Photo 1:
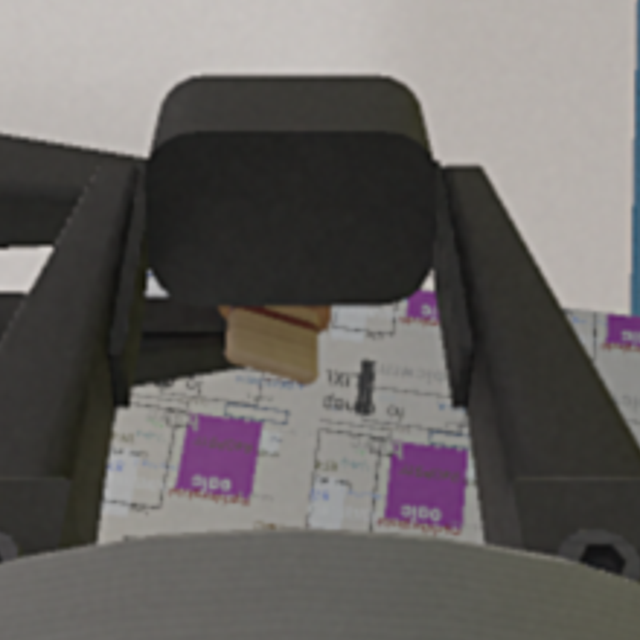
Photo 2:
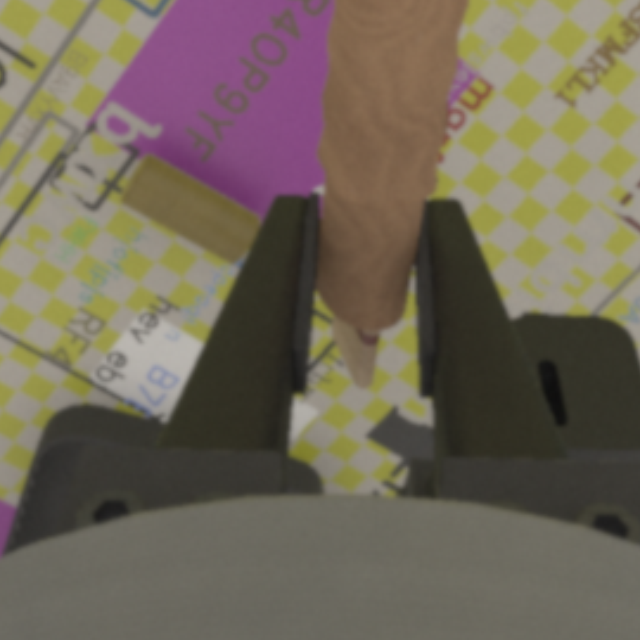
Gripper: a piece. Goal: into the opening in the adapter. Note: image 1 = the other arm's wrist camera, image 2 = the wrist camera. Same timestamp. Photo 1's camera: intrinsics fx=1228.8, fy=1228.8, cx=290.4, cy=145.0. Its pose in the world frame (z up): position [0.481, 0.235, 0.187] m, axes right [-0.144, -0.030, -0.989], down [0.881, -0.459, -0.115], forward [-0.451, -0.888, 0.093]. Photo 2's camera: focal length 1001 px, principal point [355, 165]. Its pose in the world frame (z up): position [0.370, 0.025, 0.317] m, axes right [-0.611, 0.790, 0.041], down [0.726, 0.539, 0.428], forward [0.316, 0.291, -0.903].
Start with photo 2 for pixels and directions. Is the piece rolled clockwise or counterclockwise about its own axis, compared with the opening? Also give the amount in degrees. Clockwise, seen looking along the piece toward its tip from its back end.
21° counterclockwise

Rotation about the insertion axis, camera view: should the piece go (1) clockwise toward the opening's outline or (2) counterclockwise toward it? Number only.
1

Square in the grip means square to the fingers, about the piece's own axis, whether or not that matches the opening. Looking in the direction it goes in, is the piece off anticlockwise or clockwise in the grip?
anticlockwise

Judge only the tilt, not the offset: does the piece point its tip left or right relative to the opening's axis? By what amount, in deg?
5° left
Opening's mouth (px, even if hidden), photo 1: [263, 186]
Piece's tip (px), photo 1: [272, 367]
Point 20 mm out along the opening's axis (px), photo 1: [266, 115]
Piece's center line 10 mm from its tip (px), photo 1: [274, 318]
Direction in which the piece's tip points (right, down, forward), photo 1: [-0.01, 0.51, -0.86]
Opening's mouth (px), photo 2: [552, 392]
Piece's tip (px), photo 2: [351, 358]
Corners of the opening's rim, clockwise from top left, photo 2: [536, 359], [556, 360], [569, 426], [548, 426]
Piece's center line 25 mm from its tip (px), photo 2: [370, 215]
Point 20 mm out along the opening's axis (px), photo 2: [570, 283]
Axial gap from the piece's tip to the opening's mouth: 4.8 mm
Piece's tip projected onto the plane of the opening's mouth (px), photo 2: [351, 382]
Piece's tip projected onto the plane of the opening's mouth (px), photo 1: [272, 389]
